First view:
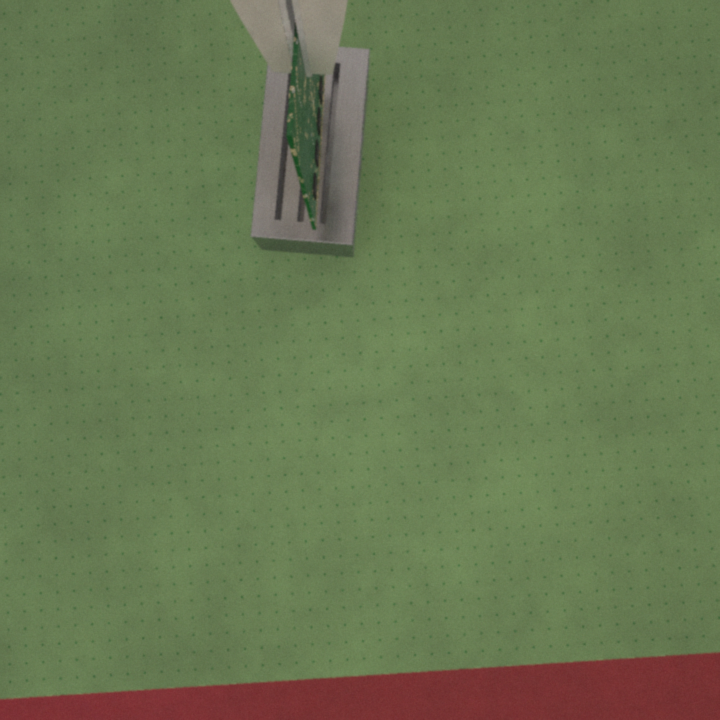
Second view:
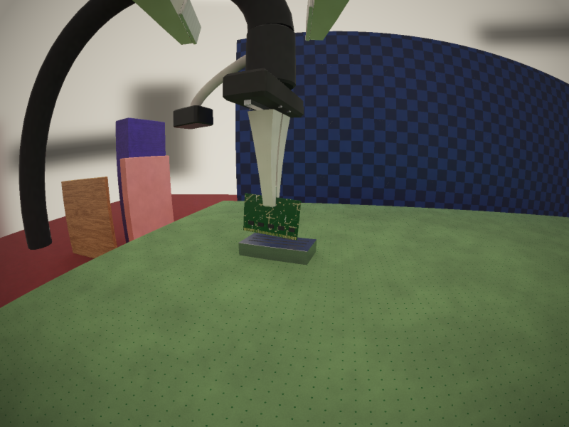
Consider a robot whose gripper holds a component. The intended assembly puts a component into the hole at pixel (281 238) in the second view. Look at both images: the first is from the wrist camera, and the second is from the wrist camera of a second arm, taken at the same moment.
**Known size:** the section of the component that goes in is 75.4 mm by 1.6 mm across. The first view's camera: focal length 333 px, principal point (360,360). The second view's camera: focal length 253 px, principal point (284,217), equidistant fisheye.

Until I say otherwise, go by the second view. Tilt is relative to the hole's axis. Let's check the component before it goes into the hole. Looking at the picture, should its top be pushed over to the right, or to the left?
Left
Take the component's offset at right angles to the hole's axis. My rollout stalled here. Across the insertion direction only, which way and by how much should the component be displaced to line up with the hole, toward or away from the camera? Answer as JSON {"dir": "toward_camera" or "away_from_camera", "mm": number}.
{"dir": "away_from_camera", "mm": 12.9}
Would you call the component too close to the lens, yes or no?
Yes
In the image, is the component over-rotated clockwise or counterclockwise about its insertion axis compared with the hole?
counterclockwise
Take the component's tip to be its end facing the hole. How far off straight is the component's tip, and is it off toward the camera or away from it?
2°, away from the camera
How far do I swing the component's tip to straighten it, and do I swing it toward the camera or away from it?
2°, toward the camera
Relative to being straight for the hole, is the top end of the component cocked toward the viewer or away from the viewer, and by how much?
Toward the viewer, 2°
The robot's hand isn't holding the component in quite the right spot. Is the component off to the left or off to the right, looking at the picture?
It's off to the left.
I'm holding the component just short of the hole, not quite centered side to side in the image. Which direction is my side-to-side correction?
Rightward.
